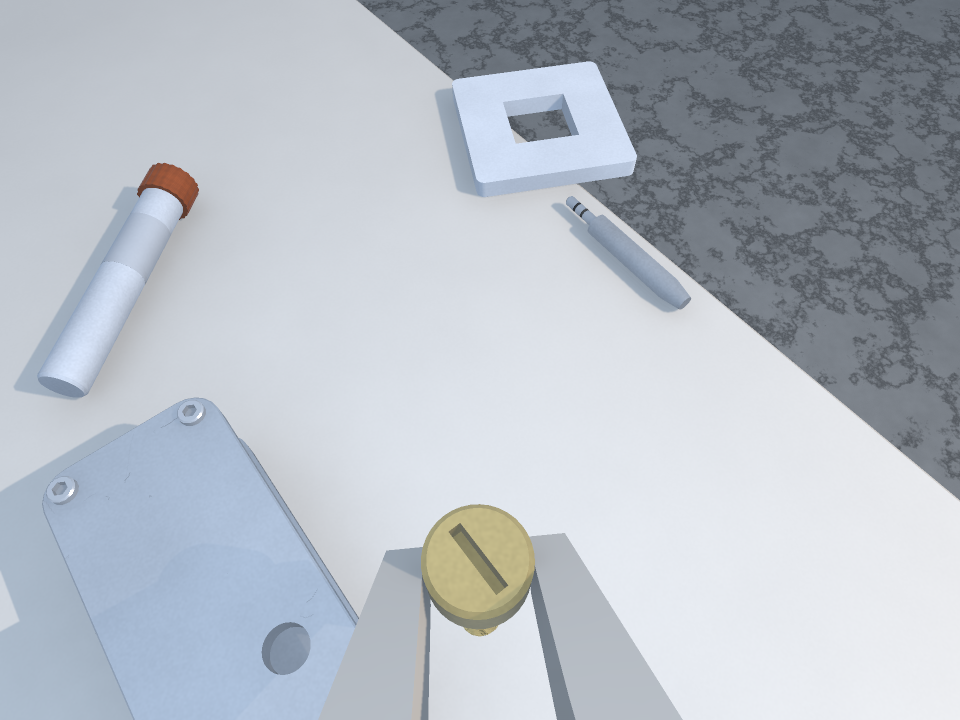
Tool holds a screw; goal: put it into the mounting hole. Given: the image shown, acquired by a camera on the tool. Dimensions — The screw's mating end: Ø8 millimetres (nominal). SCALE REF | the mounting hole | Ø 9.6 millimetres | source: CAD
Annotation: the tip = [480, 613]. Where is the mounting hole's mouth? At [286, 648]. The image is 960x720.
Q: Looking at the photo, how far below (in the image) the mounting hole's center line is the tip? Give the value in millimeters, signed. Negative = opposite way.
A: -4.2
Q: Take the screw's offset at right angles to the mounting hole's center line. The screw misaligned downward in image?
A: No
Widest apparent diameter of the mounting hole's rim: 55 px
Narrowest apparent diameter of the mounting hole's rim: 46 px
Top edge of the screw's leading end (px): [480, 592]
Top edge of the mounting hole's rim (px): [289, 622]
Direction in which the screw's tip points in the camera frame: [0.01, 0.52, 0.86]
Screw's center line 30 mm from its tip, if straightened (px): [476, 575]
